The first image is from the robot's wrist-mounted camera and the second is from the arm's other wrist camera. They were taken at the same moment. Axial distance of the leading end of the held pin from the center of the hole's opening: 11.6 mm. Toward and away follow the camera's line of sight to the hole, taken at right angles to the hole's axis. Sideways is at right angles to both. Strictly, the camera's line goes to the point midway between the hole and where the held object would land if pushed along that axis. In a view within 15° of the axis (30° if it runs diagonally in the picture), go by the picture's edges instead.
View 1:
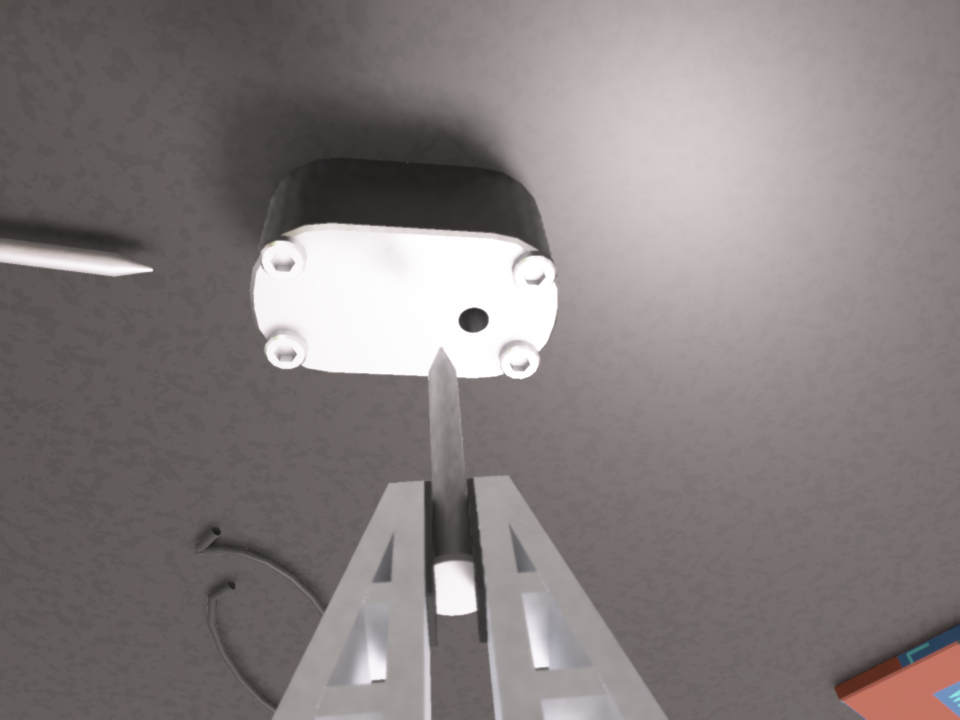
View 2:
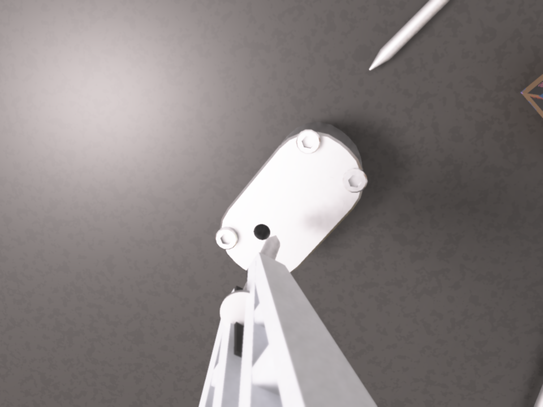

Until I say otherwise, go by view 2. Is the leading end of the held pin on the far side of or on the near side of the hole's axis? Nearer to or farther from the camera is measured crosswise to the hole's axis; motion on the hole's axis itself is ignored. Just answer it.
near side
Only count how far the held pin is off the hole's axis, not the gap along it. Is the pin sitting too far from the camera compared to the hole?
No
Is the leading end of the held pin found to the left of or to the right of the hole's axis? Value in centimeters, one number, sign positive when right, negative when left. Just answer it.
0.41
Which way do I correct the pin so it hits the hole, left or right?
left
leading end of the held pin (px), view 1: (440, 347)
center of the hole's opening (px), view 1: (473, 320)
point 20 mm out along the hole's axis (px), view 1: (482, 398)
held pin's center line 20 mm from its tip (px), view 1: (446, 438)
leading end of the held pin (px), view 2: (275, 236)
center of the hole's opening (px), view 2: (261, 232)
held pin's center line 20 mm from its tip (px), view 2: (264, 264)
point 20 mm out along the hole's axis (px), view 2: (249, 256)
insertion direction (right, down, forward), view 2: [0.14, -0.27, 0.95]
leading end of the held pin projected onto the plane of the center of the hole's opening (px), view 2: (281, 223)
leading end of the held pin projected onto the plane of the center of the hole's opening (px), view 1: (438, 305)
